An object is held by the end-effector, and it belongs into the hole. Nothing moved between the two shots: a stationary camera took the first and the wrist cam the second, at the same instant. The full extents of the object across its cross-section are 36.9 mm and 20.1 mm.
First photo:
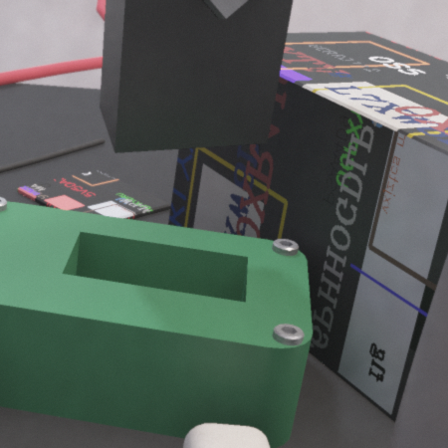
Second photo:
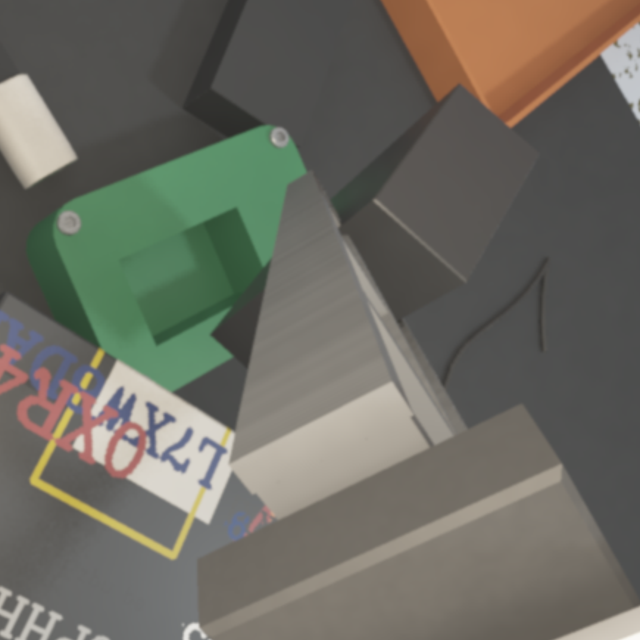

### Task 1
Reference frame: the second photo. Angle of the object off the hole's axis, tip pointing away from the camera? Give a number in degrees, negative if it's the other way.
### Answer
+3
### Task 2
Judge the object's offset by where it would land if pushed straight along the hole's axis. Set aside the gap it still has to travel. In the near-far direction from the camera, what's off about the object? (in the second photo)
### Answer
It's too far from the camera.
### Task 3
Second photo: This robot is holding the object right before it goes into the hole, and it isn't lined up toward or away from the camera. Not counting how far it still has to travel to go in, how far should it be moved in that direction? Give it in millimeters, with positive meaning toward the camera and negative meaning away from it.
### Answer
+3 mm
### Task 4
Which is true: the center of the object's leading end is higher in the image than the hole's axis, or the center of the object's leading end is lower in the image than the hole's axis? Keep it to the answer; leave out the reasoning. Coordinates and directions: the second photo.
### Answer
lower
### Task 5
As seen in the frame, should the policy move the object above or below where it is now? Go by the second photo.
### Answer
Above
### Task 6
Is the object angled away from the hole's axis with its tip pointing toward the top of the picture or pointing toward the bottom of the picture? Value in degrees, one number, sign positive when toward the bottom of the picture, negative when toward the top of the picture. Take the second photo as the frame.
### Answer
+15
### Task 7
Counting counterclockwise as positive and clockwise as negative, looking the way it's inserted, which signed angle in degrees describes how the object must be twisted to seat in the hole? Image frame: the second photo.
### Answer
-20°
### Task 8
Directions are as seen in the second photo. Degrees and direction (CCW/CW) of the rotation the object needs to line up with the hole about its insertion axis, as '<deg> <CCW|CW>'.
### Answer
20 CW
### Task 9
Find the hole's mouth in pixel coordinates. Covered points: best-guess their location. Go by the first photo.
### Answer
(158, 264)
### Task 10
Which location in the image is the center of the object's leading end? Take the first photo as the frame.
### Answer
(181, 126)
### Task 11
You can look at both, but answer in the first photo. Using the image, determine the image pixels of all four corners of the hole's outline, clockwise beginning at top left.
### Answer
(80, 231), (247, 256), (245, 302), (61, 273)
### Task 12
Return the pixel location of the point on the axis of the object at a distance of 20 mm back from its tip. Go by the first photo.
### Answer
(190, 52)
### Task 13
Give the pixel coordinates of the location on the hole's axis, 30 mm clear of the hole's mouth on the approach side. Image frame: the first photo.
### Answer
(174, 147)
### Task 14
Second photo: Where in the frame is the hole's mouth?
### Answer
(198, 273)
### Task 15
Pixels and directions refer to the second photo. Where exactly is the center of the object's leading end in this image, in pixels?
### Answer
(278, 311)
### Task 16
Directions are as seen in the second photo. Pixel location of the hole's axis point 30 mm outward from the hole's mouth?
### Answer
(254, 257)
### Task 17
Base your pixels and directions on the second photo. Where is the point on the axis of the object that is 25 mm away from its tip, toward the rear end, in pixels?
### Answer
(328, 274)
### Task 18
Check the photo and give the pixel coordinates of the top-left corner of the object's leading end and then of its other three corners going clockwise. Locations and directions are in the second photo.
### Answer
(285, 239), (341, 290), (271, 391), (208, 335)
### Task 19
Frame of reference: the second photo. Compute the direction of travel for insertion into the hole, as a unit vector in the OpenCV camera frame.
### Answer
[-0.45, 0.17, 0.88]
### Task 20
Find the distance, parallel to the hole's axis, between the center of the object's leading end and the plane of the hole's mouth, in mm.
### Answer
31 mm
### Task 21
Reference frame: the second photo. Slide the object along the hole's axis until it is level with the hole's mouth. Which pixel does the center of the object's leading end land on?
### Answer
(218, 321)
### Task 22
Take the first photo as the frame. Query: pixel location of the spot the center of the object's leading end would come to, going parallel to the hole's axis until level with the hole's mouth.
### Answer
(165, 241)
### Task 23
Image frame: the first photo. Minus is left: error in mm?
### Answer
1 mm
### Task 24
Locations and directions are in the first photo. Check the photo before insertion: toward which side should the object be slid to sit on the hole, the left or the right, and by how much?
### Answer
The left, 1 mm
